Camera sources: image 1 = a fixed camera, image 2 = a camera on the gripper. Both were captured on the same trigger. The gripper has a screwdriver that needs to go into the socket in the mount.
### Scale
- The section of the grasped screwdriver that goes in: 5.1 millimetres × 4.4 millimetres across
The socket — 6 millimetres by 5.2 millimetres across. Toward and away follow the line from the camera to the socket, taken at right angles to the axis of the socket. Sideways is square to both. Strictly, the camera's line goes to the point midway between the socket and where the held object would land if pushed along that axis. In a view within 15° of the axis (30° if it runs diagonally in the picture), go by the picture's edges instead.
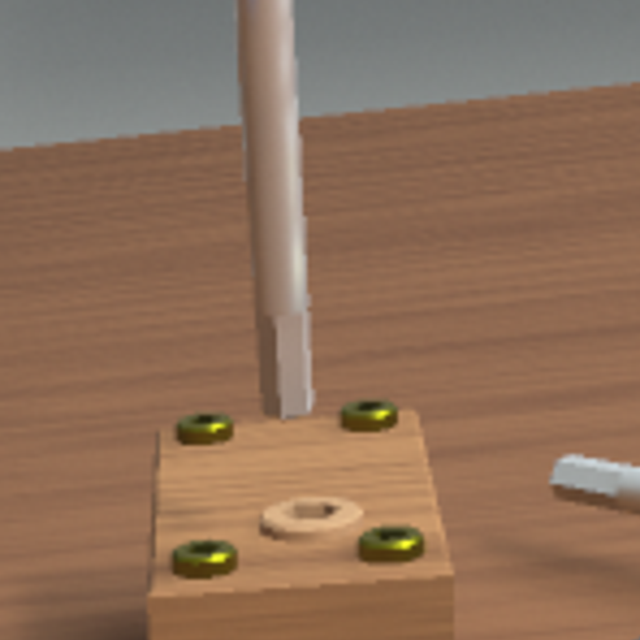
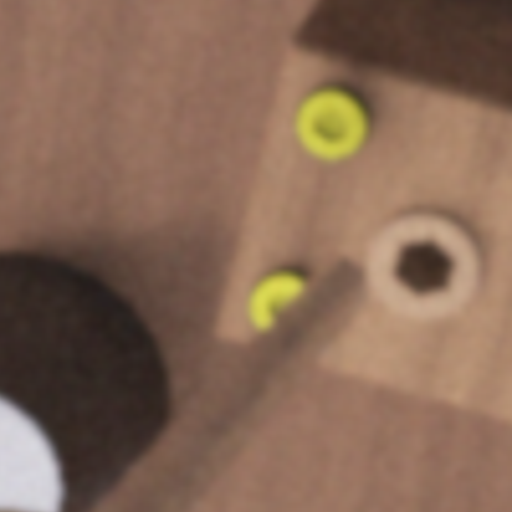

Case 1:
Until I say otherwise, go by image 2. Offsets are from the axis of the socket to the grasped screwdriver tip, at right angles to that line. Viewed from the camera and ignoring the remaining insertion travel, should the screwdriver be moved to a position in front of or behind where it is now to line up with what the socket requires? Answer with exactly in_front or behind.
behind
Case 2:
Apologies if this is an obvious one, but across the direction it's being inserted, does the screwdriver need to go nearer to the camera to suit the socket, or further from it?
further
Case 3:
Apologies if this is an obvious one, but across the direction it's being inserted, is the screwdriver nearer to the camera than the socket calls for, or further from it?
nearer
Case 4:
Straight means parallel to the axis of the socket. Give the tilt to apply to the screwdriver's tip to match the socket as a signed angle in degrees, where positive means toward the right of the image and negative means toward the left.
-7°
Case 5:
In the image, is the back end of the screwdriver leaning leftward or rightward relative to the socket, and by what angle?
Leftward, 7°
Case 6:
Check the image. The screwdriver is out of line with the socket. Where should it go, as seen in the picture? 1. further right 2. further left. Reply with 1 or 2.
1
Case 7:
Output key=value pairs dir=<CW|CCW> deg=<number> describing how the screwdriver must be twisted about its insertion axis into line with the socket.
dir=CW deg=15
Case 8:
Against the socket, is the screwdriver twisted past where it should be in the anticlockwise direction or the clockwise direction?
anticlockwise
